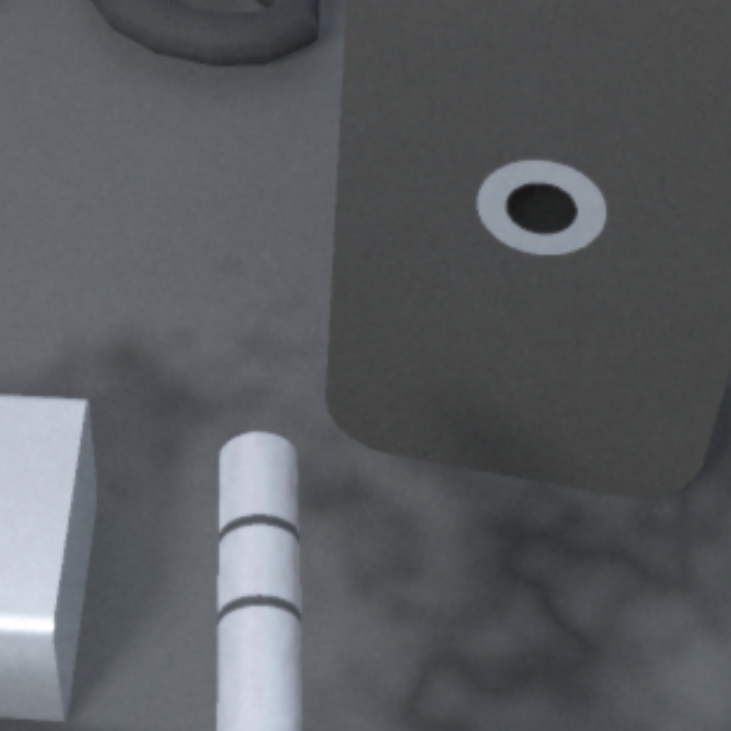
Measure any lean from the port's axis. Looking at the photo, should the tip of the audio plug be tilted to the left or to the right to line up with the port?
To the right.
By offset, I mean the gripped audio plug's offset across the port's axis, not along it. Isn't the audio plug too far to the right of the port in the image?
No
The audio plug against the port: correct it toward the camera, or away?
away
